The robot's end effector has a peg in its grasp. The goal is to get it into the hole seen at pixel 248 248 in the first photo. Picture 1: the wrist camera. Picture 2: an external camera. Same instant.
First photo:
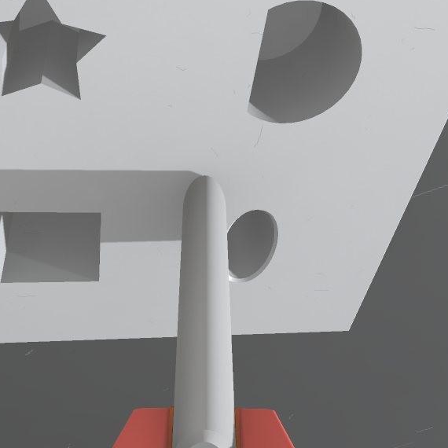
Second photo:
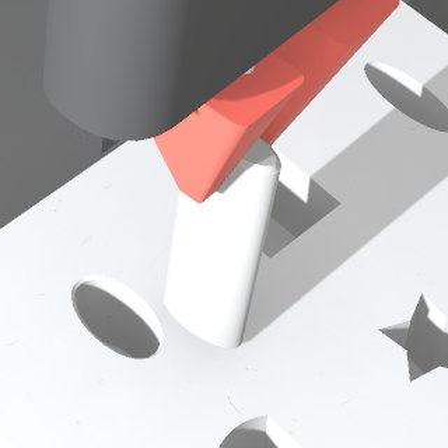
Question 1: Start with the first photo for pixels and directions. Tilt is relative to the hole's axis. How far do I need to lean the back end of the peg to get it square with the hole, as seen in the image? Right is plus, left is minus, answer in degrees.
7.0°

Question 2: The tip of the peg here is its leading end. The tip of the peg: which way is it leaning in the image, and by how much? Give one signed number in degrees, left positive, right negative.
-7.0°

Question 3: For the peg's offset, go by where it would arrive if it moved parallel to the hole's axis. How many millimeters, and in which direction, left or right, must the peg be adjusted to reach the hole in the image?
8.5 mm, right

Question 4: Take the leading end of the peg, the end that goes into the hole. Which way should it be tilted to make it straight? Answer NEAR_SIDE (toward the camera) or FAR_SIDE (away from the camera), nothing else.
NEAR_SIDE

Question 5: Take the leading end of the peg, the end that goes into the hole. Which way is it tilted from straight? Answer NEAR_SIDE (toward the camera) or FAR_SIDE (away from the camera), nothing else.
FAR_SIDE

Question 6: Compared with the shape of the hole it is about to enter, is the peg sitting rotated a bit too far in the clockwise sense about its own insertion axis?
No

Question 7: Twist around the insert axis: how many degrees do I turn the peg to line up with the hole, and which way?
7.2°, clockwise

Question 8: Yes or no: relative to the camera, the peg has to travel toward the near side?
No

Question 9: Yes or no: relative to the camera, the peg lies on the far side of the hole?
No

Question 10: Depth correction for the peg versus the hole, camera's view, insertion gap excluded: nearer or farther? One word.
farther
